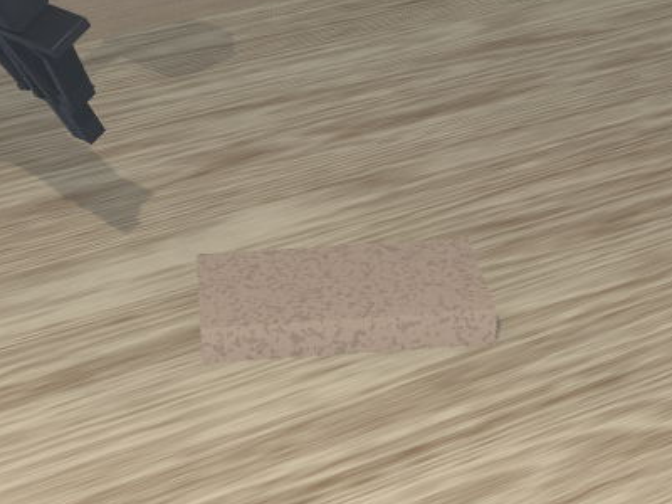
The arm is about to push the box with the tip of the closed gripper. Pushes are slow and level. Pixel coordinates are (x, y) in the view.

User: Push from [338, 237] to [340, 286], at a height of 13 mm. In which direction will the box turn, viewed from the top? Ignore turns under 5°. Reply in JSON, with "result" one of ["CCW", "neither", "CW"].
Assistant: {"result": "neither"}
